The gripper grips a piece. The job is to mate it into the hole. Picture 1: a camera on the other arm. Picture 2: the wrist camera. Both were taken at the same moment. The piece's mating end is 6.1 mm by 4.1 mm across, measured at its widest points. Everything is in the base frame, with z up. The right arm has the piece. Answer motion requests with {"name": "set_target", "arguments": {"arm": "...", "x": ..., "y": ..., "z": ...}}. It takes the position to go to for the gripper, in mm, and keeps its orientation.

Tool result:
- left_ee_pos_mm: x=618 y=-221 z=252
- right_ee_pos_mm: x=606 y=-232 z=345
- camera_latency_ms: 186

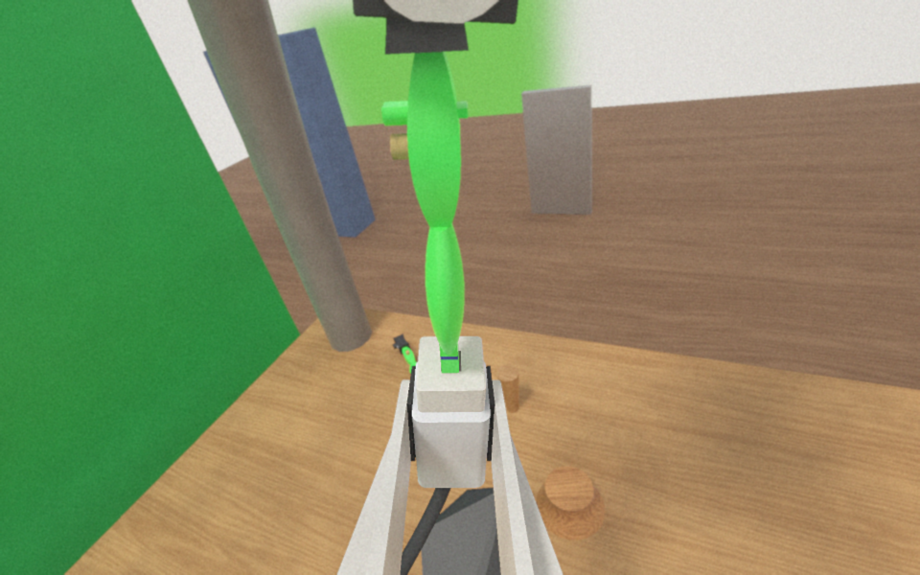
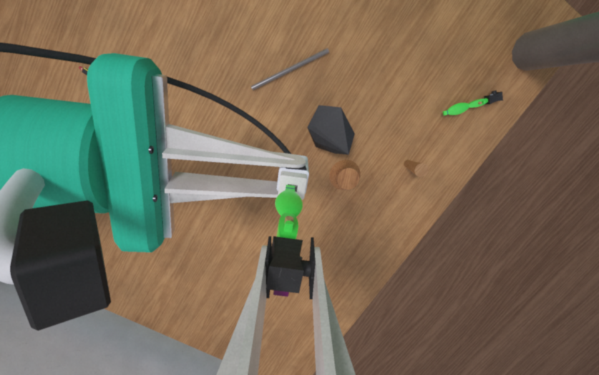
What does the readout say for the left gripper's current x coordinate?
618
